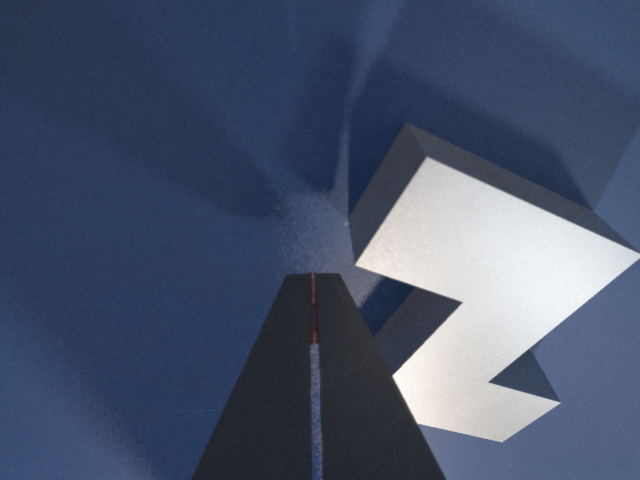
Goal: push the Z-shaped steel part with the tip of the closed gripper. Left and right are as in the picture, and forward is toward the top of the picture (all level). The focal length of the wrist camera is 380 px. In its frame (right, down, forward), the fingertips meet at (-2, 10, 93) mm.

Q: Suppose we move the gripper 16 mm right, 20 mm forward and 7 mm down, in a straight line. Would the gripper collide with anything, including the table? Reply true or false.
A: true
